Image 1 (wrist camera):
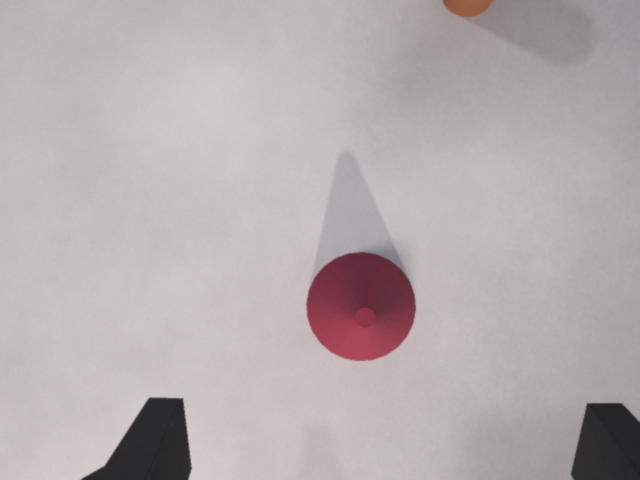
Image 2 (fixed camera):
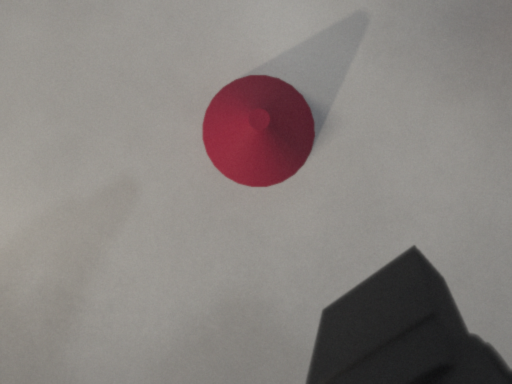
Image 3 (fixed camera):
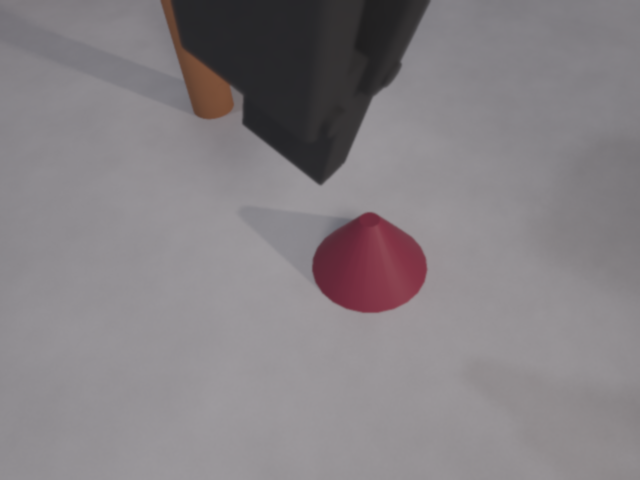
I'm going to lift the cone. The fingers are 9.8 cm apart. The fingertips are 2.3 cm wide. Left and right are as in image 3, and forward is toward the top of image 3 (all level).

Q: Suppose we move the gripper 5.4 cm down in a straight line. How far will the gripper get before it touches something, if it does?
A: All the way
